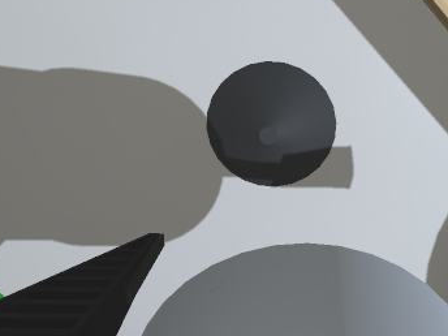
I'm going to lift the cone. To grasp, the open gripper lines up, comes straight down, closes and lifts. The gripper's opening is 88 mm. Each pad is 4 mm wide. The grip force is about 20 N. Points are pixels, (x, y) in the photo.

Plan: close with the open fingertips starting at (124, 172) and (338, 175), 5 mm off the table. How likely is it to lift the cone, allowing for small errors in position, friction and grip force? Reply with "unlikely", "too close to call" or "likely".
unlikely
